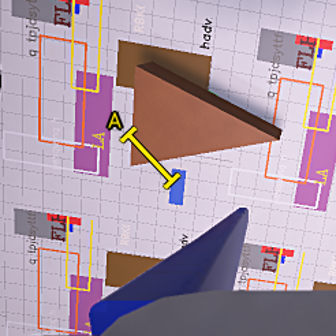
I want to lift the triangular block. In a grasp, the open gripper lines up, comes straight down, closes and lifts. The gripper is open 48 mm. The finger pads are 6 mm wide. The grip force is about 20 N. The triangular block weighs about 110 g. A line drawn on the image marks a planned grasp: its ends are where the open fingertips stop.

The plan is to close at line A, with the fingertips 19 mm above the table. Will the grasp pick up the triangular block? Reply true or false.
false
